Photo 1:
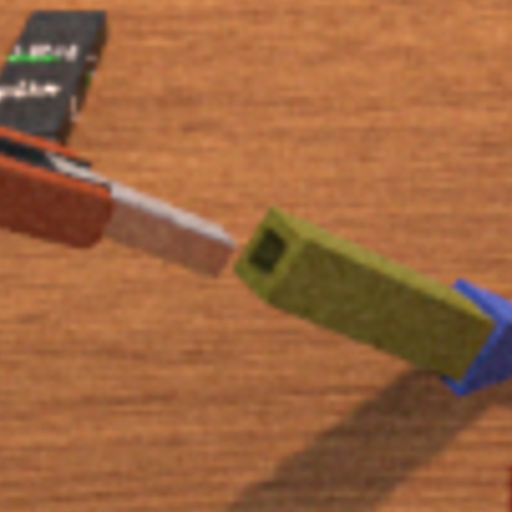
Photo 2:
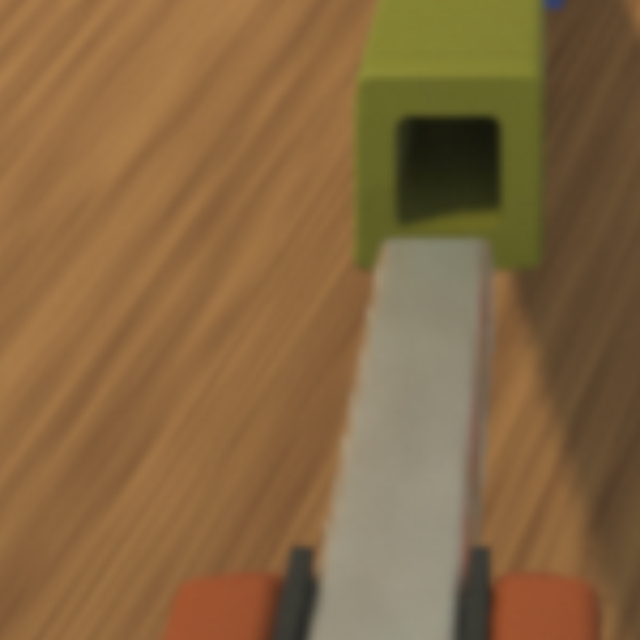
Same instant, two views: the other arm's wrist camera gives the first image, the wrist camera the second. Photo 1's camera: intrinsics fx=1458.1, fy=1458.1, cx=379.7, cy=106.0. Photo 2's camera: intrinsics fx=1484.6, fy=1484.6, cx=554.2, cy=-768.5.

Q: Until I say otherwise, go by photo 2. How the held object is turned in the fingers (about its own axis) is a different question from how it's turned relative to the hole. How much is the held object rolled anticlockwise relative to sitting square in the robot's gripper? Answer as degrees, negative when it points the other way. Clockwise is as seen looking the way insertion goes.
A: 0
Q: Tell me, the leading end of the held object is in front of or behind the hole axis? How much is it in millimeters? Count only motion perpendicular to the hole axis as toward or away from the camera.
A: 4 mm behind
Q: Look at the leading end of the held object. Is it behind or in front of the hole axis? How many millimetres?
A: 4 mm behind
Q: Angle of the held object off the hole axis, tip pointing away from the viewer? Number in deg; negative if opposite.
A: -1
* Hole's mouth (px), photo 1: (267,253)
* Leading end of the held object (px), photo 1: (217,253)
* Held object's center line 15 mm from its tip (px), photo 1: (150,226)
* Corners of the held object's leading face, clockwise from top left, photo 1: (219,224), (238,244), (215,282), (196,261)
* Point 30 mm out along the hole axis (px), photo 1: (137,197)
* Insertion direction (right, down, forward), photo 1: [0.68, 0.38, 0.63]
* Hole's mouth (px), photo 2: (448,172)
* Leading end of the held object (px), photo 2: (435,298)
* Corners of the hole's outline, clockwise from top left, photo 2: (395,115), (502,115), (501,229), (393,229)
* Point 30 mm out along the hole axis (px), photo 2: (412,451)
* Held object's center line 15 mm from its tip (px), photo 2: (415,454)
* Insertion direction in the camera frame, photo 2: [0.00, 0.11, 0.99]
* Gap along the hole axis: 10 mm
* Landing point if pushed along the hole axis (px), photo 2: (445,222)
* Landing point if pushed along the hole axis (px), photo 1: (256,269)
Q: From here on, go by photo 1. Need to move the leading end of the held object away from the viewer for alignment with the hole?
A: No
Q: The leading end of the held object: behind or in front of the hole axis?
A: Behind
